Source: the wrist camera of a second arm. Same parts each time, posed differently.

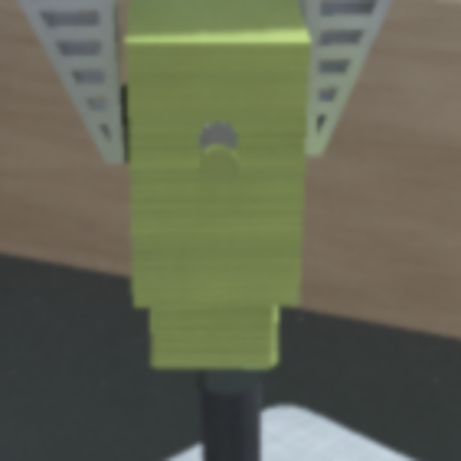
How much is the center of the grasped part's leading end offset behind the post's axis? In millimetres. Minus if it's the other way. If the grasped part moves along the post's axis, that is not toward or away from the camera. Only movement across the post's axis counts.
-3.7
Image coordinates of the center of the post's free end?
(228, 371)
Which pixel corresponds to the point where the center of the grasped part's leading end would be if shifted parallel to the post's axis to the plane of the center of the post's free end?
(213, 380)
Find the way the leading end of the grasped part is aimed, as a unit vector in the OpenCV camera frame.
[-0.01, 0.85, 0.53]

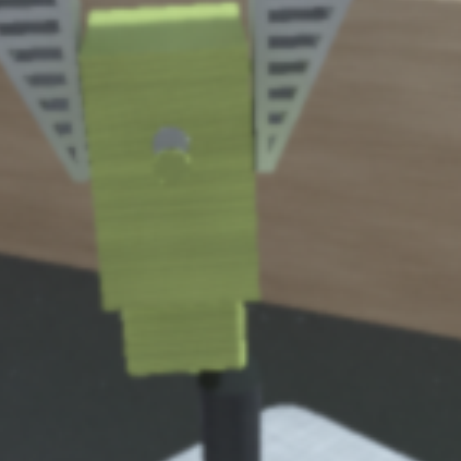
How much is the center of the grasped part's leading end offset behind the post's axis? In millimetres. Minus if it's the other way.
8.8
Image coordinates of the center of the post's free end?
(228, 371)
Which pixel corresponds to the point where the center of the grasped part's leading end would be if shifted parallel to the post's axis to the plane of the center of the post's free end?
(186, 354)
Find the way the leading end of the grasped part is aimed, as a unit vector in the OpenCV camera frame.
[0.05, 0.90, 0.44]

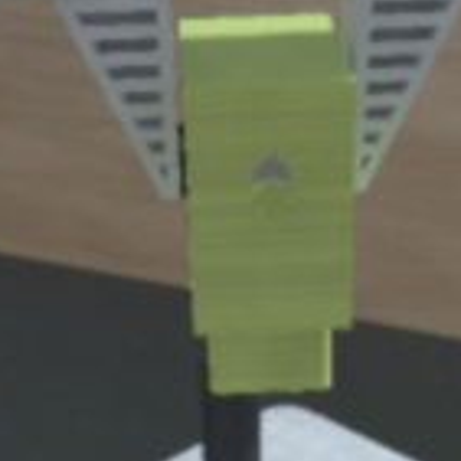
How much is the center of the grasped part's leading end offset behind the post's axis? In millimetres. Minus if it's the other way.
5.0
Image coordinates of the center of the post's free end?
(228, 371)
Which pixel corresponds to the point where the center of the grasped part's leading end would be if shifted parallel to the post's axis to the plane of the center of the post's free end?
(266, 360)
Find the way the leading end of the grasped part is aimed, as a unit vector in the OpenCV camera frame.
[0.03, 0.86, 0.50]

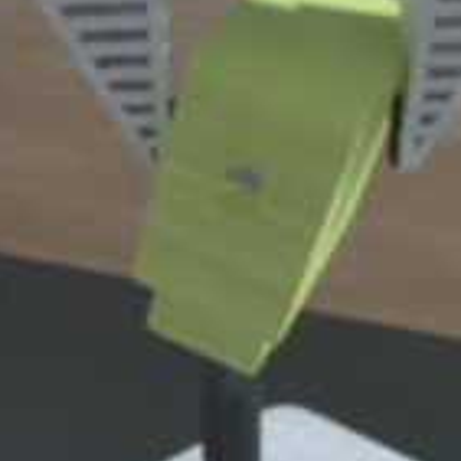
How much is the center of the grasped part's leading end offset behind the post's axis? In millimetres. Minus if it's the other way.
2.3
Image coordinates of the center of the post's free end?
(228, 371)
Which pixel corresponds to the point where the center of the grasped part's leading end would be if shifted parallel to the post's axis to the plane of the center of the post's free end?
(227, 366)
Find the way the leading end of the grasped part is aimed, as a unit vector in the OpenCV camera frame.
[-0.24, 0.65, 0.72]

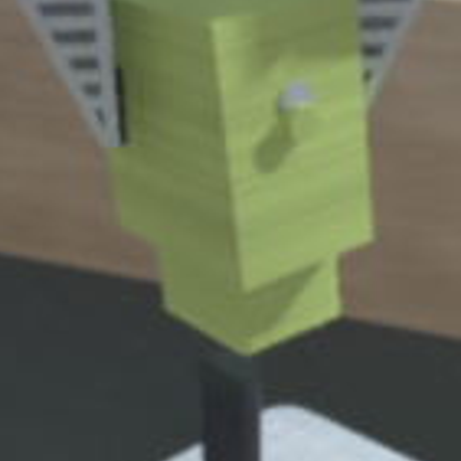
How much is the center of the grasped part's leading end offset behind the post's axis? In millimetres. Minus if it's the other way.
0.3
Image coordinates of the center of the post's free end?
(228, 371)
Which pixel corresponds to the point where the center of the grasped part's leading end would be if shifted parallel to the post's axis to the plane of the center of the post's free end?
(252, 370)
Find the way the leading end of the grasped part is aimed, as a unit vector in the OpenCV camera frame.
[0.11, 0.86, 0.51]
